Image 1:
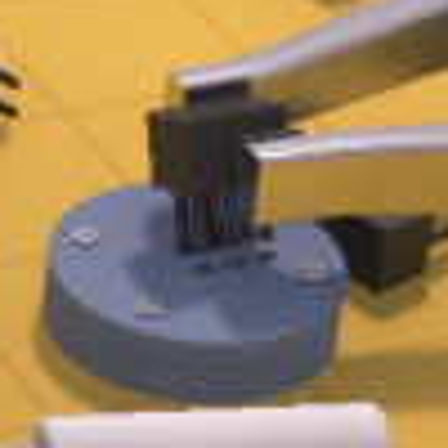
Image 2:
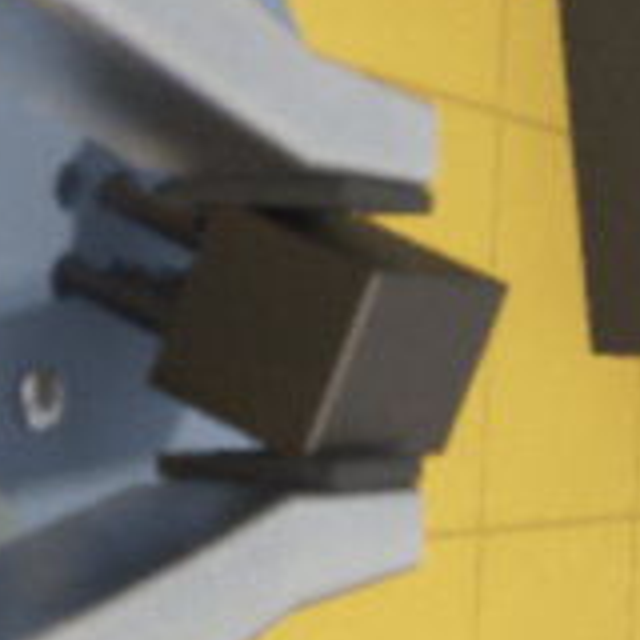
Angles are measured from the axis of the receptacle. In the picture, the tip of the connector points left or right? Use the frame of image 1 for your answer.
right
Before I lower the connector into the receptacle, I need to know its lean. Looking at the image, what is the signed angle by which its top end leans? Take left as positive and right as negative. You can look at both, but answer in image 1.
11°
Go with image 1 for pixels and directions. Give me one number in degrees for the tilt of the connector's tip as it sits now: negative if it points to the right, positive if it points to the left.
-11°
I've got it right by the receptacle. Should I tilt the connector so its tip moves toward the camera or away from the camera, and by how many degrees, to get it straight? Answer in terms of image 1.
Tip away from the camera, 18°
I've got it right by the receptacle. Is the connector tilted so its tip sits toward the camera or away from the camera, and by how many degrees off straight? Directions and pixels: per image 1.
Tip toward the camera, 18°
